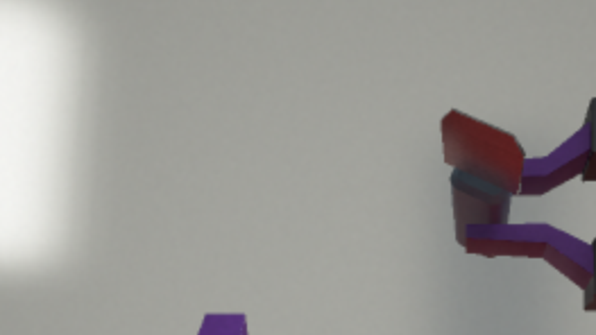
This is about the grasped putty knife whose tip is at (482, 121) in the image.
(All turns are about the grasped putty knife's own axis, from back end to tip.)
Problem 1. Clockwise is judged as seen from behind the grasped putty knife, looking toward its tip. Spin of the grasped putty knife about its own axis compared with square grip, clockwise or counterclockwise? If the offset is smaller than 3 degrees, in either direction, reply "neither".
counterclockwise
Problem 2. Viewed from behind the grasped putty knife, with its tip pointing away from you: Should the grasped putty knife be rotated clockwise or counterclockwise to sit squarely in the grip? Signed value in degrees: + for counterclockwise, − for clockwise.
-27
